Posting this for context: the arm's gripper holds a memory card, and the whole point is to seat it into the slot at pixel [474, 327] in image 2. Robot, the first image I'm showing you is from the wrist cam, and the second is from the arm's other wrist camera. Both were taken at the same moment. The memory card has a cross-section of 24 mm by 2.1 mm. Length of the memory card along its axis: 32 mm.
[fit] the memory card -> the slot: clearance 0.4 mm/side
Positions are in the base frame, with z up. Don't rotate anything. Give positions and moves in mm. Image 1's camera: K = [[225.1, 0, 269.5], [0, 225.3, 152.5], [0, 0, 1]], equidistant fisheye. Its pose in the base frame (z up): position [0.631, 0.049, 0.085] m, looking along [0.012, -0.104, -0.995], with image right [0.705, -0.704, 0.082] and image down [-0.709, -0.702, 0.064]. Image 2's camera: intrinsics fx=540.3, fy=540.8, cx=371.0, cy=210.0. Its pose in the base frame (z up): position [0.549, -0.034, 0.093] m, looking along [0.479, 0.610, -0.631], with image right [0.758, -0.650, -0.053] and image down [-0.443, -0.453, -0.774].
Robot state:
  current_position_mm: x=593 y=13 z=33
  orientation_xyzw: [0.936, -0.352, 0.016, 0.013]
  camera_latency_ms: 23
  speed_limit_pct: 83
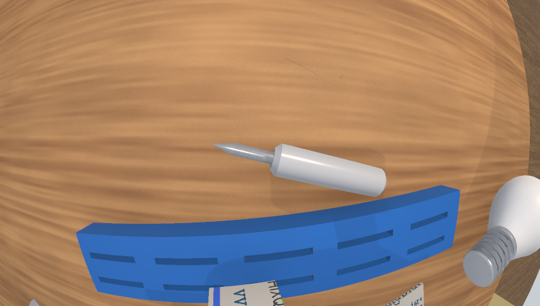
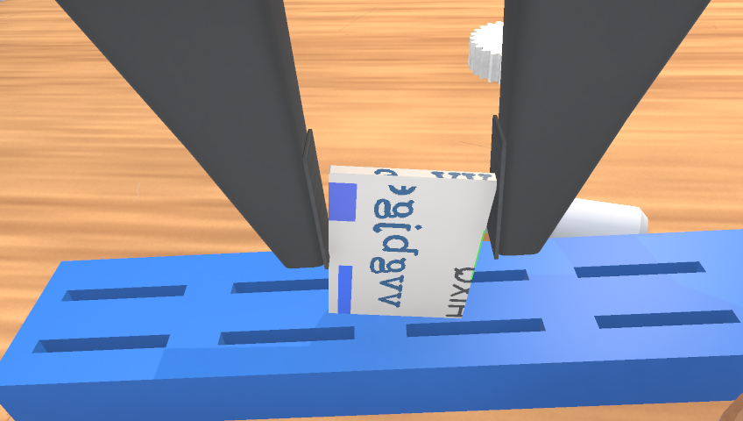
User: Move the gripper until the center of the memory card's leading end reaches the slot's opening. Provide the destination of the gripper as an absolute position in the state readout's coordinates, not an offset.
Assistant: x=603 y=2 z=30
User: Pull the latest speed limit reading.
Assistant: 83%
